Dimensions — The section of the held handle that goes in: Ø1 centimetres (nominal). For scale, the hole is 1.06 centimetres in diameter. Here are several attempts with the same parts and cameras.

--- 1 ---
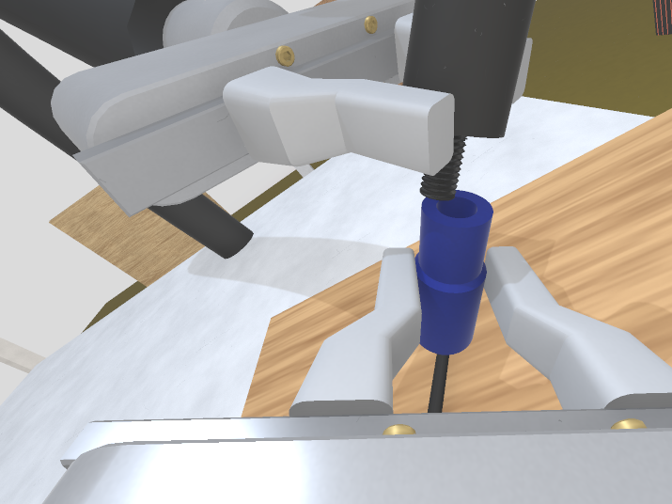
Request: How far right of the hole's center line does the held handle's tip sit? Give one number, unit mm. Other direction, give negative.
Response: -6
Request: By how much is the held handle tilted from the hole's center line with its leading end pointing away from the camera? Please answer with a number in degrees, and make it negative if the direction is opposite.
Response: -12
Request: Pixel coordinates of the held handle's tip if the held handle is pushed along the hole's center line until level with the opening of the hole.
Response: (436, 198)
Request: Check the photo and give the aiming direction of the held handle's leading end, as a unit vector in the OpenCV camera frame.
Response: [-0.12, 0.92, 0.38]

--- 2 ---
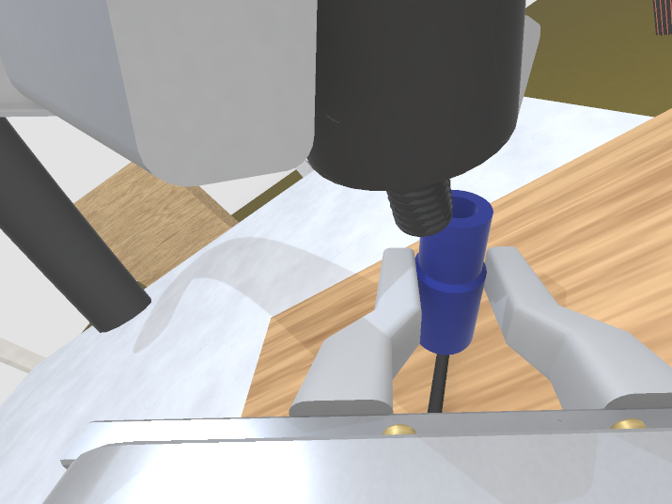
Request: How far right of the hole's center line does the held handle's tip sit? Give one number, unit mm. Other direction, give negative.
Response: -7
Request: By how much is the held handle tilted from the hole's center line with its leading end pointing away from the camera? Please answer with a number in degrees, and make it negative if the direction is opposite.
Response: 14
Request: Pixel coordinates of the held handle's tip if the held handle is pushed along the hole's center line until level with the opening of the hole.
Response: (420, 277)
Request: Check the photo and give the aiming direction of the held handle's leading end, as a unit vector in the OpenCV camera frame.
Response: [0.19, 0.69, 0.70]

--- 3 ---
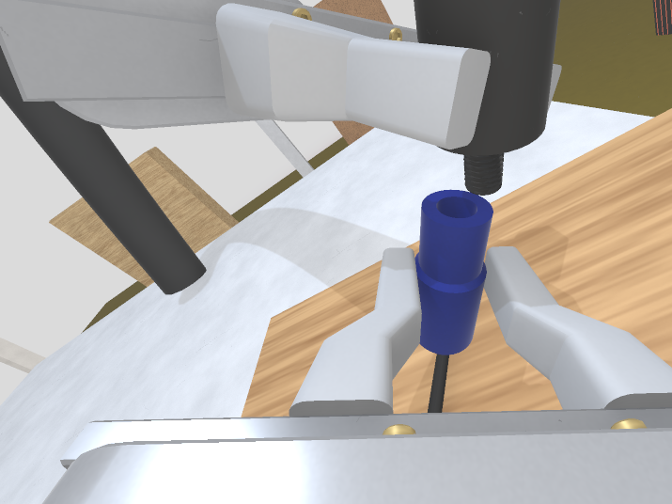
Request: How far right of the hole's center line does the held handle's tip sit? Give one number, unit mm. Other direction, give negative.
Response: 6
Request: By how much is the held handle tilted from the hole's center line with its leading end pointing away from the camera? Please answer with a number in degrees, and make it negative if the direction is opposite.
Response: 11
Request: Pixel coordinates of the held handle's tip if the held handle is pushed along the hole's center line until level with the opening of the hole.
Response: (481, 194)
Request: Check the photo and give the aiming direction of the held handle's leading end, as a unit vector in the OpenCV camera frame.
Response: [0.19, 0.73, 0.65]

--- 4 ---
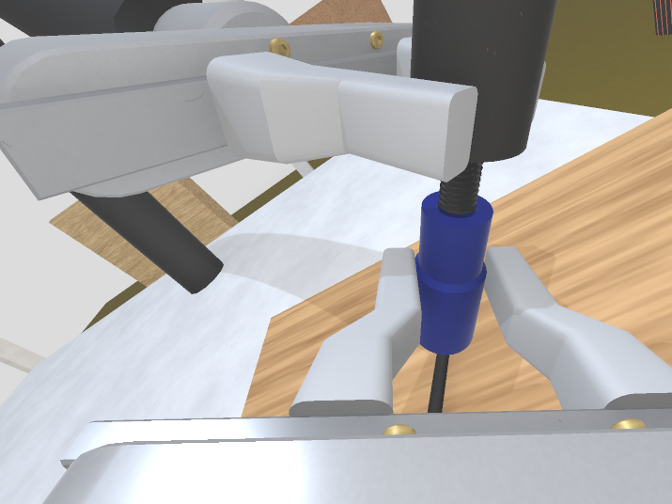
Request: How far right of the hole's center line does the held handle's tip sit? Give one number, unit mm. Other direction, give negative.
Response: 0
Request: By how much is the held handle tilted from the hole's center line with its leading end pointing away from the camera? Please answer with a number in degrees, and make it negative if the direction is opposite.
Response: 0
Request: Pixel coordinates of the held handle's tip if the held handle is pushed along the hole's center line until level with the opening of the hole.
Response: (456, 206)
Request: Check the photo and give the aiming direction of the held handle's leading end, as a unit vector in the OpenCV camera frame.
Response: [0.01, 0.84, 0.54]

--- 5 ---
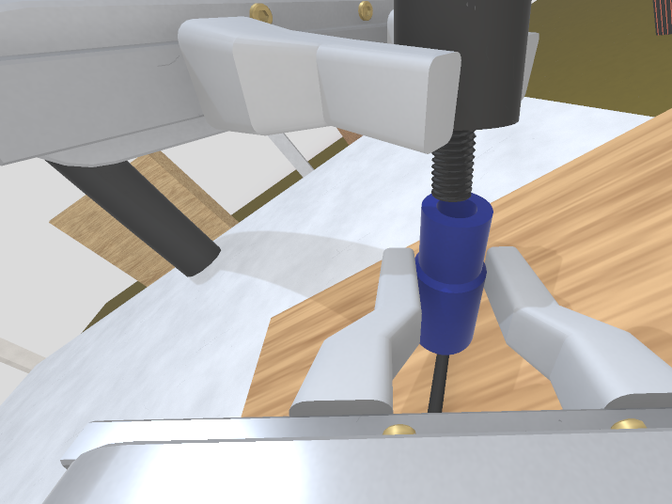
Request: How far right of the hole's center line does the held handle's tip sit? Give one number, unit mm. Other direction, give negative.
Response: -2
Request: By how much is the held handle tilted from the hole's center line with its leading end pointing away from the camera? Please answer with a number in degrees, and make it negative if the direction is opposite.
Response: -7
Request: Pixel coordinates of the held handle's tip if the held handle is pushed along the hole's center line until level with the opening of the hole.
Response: (449, 212)
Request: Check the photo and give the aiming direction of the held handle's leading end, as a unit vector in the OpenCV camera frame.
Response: [0.03, 0.91, 0.42]

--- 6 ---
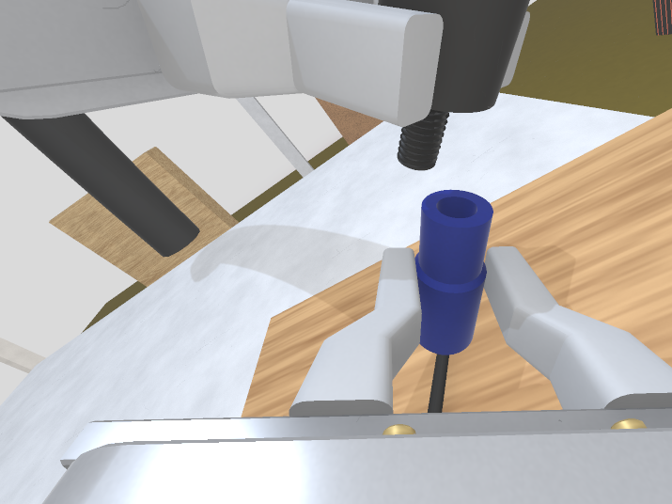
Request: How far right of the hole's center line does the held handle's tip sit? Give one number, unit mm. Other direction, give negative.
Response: -11
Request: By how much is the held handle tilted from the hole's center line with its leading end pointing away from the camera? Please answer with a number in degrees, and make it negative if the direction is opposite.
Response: 6
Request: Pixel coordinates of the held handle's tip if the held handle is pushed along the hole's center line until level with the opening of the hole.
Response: (414, 203)
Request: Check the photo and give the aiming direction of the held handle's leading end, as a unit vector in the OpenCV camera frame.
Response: [-0.15, 0.76, 0.63]

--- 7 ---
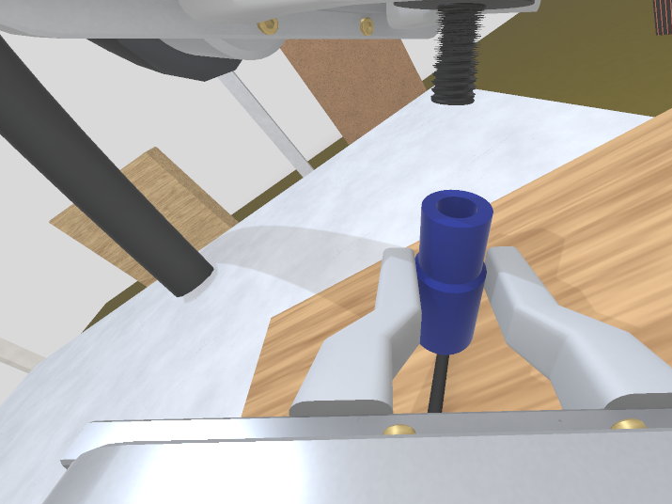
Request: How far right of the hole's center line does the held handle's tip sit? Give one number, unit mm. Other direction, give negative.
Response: -4
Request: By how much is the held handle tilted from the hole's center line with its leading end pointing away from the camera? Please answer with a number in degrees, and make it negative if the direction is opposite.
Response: -4
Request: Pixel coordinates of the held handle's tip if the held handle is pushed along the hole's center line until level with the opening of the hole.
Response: (442, 201)
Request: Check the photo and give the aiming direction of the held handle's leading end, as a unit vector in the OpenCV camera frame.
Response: [-0.01, 0.87, 0.49]

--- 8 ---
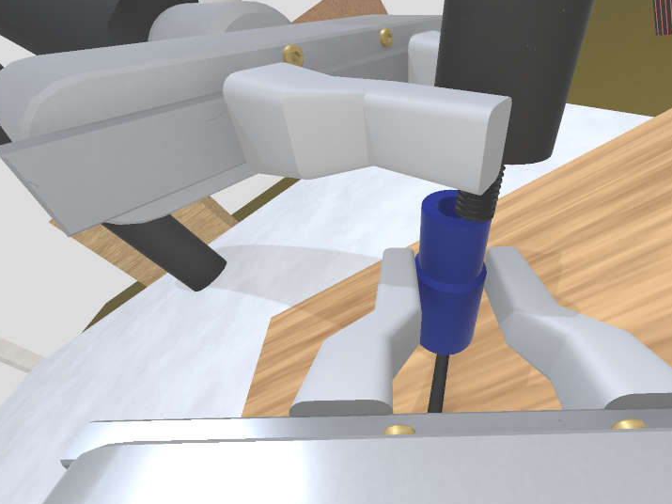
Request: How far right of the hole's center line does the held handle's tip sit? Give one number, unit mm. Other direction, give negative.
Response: 5
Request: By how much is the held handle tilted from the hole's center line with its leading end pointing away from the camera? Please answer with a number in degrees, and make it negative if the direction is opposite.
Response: -4
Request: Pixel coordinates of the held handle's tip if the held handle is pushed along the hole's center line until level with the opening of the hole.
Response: (473, 214)
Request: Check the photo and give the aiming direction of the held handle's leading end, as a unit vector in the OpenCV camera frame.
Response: [-0.04, 0.87, 0.49]
